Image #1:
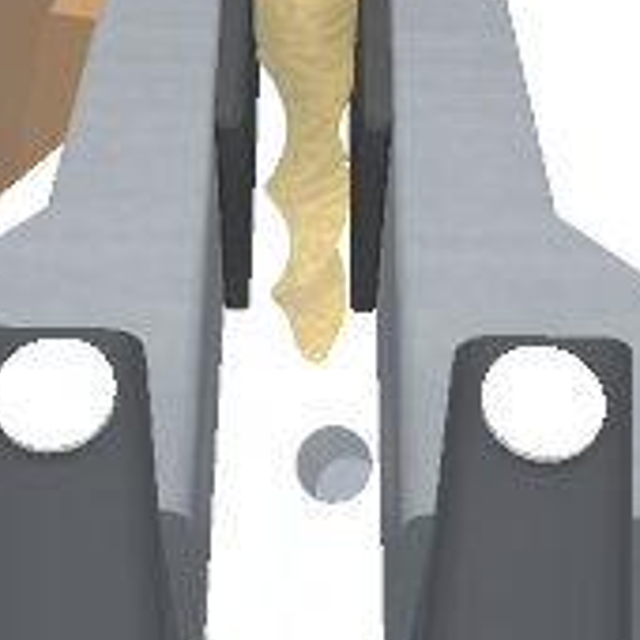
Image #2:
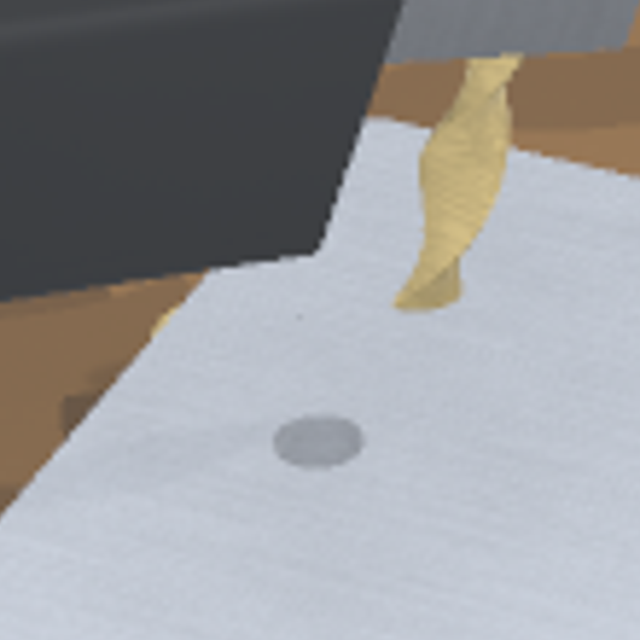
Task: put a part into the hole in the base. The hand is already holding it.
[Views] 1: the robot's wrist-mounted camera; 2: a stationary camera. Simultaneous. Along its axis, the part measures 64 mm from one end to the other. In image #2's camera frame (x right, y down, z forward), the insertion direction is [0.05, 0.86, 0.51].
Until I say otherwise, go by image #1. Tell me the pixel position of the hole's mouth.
(333,464)
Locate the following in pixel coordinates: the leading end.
(308,330)
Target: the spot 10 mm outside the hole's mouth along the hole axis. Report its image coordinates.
(321,442)
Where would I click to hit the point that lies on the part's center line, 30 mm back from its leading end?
(306,91)
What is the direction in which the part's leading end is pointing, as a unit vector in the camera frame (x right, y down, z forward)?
[0.01, 0.57, 0.82]
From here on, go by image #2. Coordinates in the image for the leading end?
(427,298)
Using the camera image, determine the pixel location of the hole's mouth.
(318,441)
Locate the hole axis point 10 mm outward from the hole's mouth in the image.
(310,314)
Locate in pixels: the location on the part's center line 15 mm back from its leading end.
(477,107)
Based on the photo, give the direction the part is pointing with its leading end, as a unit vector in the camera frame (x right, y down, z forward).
[-0.20, 0.84, 0.50]
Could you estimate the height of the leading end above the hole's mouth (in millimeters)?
7.9 mm
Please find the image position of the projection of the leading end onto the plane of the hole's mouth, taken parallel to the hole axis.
(432,398)
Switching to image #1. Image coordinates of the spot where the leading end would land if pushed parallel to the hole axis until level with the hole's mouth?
(318,354)
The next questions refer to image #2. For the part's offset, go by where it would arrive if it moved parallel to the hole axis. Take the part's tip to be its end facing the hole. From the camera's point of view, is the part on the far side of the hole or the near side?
The far side
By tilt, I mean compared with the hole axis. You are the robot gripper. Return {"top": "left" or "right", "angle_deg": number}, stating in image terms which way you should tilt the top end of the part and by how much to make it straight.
{"top": "left", "angle_deg": 15}
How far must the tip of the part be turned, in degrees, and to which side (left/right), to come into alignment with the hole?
15 degrees, right
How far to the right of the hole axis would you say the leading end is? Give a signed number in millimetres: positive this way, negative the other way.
7.5
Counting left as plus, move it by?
7.5 mm
